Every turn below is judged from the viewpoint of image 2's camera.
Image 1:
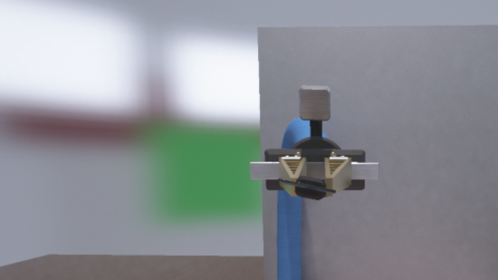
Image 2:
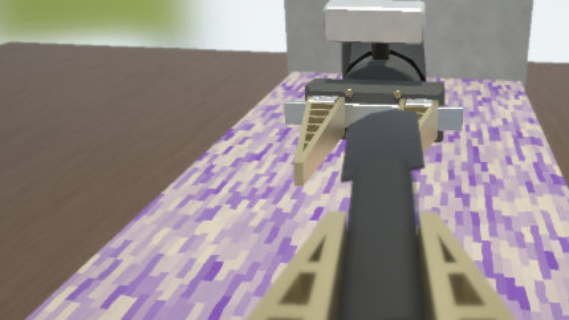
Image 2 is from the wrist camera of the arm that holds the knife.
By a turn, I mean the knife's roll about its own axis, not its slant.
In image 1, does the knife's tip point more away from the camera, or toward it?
toward
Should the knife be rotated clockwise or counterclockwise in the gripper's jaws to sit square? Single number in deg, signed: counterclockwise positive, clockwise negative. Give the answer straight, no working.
-12
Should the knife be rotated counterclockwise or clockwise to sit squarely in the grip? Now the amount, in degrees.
clockwise, 12°
